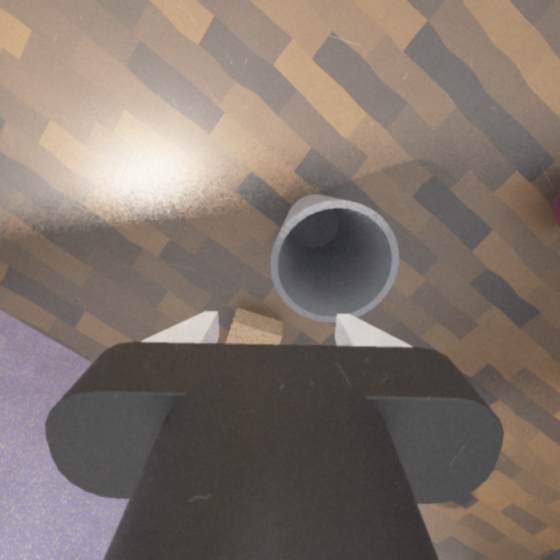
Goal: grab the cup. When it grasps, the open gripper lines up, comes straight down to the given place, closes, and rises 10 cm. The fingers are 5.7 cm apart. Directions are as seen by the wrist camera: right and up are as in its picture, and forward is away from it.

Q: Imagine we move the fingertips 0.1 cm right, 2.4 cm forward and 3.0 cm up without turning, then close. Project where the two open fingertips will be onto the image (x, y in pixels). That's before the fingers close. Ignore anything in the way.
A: [228, 264] and [330, 266]

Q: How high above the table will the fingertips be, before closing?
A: 8.6 cm

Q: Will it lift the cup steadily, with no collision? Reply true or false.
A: true
